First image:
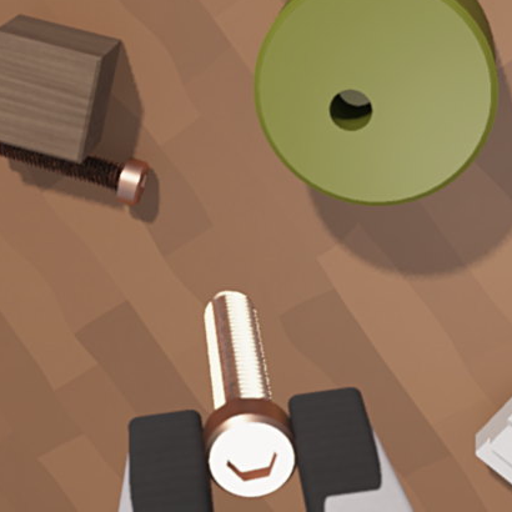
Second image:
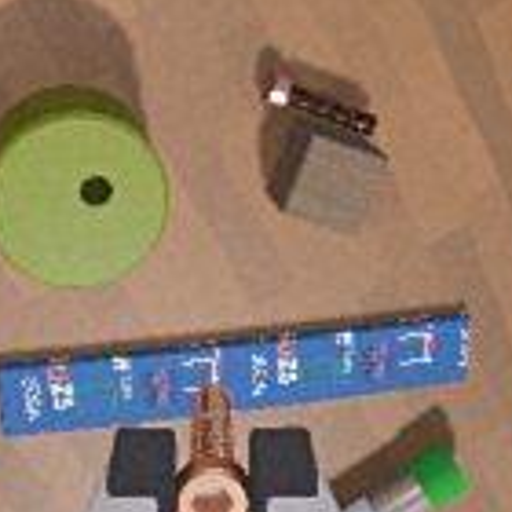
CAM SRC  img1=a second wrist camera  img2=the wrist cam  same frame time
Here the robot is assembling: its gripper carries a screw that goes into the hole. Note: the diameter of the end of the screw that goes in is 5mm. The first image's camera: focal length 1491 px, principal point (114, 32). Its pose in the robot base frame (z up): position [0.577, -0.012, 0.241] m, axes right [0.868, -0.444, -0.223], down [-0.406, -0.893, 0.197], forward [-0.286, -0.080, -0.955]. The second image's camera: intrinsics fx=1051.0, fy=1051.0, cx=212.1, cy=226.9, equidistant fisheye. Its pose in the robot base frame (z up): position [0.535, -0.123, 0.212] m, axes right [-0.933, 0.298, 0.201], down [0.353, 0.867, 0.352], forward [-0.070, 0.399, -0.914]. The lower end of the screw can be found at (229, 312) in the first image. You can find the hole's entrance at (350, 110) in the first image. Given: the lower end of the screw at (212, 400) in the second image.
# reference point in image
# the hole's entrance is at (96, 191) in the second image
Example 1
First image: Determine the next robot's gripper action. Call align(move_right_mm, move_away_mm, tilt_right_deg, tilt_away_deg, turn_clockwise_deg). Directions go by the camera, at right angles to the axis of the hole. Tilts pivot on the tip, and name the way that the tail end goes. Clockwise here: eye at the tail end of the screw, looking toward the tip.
align(5.7, -2.3, -13, -1, 0)
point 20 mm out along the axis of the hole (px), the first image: (340, 146)
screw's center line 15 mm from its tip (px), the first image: (241, 390)
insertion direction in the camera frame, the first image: [0.22, -0.20, 0.95]
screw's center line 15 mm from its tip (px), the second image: (212, 455)
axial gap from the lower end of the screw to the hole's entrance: 79.7 mm
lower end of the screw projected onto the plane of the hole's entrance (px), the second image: (128, 191)
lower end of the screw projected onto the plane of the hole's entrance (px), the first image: (309, 112)
